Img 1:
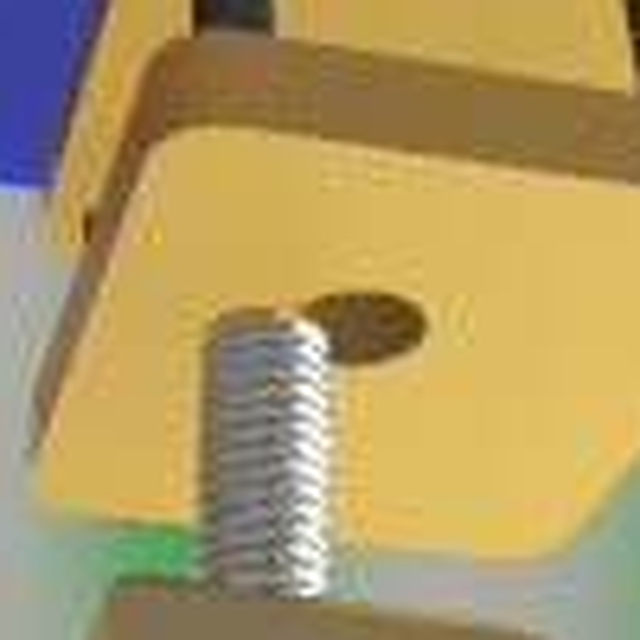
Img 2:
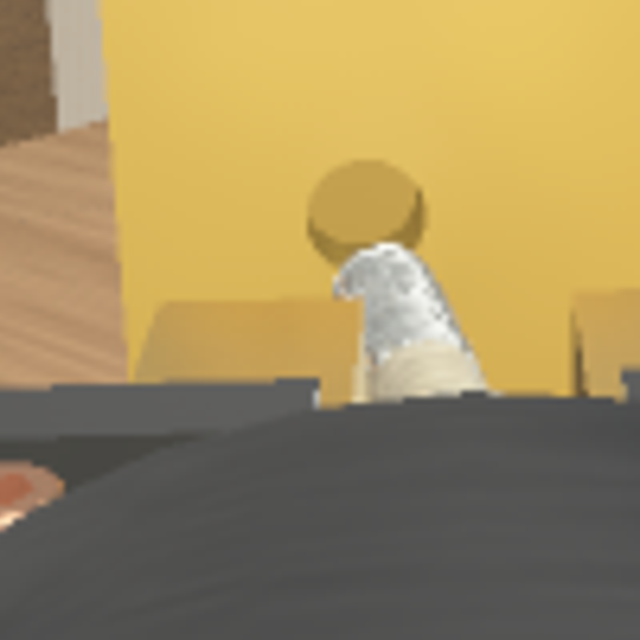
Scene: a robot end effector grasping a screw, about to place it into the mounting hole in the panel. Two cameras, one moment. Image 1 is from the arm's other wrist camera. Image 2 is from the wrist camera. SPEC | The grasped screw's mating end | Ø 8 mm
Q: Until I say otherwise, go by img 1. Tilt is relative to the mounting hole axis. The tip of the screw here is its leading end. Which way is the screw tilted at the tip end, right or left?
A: Right
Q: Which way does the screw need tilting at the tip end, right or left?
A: Left
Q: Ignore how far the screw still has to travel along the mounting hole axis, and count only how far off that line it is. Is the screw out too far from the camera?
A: No
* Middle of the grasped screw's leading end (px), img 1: x=264, y=337
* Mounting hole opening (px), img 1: x=356, y=329
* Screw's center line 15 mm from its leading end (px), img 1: x=259, y=566
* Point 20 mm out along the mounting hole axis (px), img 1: x=374, y=631
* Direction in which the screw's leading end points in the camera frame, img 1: [0.03, -0.84, 0.54]
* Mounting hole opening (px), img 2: x=366, y=217
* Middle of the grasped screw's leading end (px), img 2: x=383, y=294
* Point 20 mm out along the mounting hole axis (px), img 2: x=388, y=314
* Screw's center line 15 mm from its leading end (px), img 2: x=417, y=375
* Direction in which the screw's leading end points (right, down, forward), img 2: [-0.19, -0.28, 0.94]
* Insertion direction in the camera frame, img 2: [-0.12, -0.26, 0.96]
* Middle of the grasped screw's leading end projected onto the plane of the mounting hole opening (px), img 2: x=382, y=290
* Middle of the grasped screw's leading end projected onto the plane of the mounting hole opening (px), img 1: x=263, y=326
